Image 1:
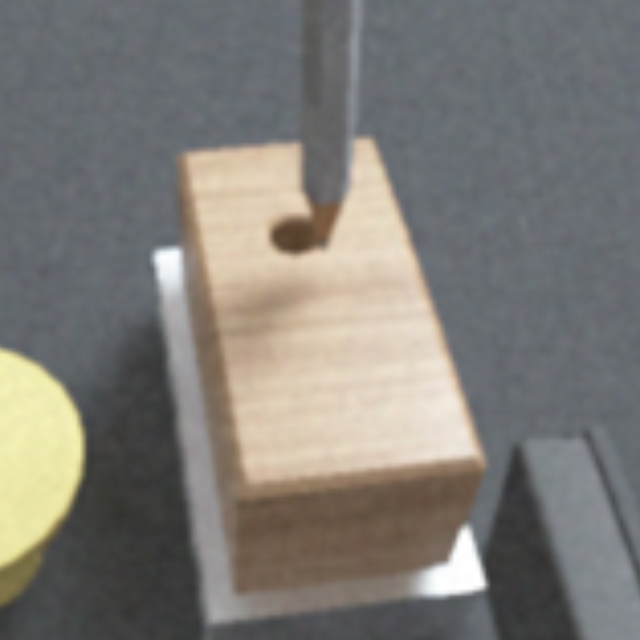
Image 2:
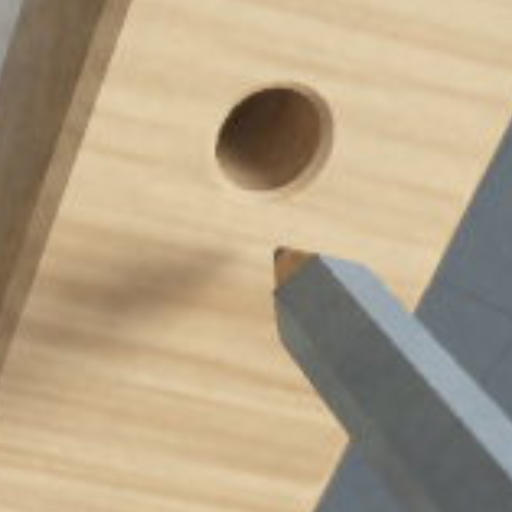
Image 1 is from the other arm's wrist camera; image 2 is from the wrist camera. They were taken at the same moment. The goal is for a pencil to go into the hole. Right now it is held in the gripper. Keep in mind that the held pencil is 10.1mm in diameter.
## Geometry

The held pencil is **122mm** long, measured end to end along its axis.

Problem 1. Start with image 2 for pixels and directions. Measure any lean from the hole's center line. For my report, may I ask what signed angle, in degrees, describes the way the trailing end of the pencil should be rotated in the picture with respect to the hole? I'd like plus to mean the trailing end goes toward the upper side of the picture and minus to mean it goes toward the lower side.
-5°
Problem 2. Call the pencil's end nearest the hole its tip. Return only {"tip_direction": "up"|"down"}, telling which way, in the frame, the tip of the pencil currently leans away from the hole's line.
{"tip_direction": "down"}
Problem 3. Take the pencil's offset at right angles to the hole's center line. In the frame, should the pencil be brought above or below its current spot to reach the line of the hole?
Above
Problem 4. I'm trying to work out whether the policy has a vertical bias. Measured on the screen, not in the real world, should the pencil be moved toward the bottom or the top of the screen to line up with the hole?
Top
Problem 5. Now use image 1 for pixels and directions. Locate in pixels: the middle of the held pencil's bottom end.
(323, 250)
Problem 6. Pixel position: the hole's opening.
(294, 233)
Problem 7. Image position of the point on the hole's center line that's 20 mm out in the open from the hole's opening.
(299, 157)
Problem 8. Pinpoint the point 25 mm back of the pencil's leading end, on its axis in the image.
(327, 144)
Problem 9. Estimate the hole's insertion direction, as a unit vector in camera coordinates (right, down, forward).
[0.03, 0.61, 0.79]
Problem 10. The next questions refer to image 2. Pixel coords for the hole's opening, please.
(270, 144)
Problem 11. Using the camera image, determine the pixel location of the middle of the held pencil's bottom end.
(279, 251)
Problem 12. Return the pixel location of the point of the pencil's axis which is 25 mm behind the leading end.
(353, 342)
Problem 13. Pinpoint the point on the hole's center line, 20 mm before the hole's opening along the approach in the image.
(325, 224)
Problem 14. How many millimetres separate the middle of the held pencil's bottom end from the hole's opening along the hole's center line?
4 mm
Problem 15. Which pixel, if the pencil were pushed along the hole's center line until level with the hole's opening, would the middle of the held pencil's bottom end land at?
(270, 237)
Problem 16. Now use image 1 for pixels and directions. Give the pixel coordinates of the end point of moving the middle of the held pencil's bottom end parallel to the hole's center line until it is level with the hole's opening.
(322, 263)
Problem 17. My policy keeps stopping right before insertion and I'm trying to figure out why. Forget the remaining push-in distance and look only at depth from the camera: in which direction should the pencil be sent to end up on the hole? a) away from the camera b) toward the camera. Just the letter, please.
a
